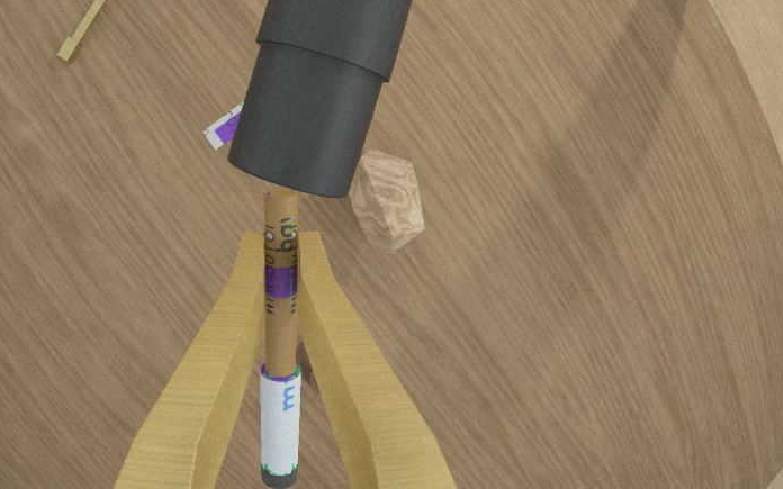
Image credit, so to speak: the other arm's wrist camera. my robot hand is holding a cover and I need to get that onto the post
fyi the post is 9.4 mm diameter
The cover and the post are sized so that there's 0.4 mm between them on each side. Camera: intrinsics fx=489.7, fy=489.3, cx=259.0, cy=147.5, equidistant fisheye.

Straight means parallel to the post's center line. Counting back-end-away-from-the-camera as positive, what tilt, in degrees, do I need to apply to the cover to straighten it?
-4 degrees
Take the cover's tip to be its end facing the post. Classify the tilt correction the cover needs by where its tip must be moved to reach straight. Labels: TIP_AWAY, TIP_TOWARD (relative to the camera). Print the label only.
TIP_AWAY
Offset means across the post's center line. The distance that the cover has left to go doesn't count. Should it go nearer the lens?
No
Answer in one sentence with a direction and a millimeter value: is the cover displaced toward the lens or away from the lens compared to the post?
It is displaced 59.8 mm toward the lens.
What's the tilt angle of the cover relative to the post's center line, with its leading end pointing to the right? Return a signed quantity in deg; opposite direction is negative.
-17
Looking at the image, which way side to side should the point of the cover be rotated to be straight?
Right
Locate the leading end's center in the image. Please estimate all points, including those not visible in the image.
(287, 177)
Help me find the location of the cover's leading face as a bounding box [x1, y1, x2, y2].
[226, 157, 347, 198]
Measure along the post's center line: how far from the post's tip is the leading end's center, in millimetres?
18.2 mm
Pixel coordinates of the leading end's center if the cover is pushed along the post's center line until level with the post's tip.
(286, 288)
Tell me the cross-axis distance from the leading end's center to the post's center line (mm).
59.8
